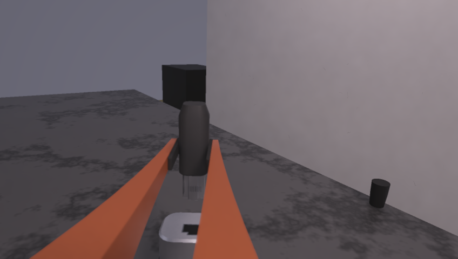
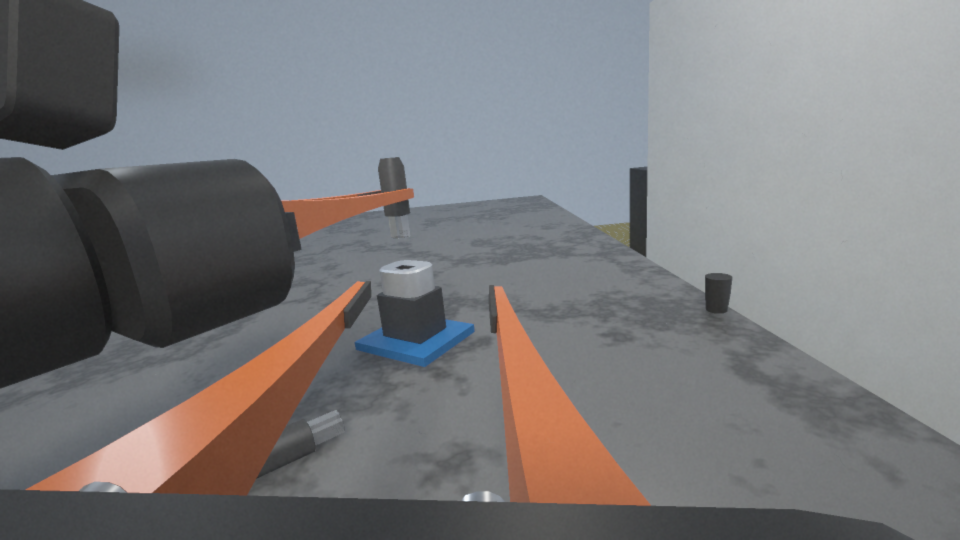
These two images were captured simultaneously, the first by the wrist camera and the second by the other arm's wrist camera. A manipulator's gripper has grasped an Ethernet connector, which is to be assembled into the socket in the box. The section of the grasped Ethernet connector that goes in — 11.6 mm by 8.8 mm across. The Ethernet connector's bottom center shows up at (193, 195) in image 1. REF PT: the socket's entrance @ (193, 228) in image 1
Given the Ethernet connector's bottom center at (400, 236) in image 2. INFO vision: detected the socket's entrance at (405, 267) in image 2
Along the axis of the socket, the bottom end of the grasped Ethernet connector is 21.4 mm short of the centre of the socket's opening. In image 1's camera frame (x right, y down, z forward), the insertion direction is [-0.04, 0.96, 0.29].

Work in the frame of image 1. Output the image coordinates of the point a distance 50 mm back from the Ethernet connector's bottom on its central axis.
(194, 107)
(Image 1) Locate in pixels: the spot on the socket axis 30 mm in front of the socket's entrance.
(194, 181)
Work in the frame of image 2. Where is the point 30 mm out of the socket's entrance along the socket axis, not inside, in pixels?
(398, 224)
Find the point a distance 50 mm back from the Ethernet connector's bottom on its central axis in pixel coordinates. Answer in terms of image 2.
(390, 161)
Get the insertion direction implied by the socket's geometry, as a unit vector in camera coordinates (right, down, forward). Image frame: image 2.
[0.09, 0.96, 0.27]
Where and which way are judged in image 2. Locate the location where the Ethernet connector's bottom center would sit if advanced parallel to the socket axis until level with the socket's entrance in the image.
(405, 267)
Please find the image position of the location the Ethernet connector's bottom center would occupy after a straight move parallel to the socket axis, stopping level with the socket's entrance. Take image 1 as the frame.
(193, 228)
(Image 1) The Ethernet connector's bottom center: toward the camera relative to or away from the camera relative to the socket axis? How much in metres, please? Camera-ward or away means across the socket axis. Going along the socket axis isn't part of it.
0.0000 m
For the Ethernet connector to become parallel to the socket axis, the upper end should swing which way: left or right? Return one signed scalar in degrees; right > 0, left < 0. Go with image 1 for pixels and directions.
0
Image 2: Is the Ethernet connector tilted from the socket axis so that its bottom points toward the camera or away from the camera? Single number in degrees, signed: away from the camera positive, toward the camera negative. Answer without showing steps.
0
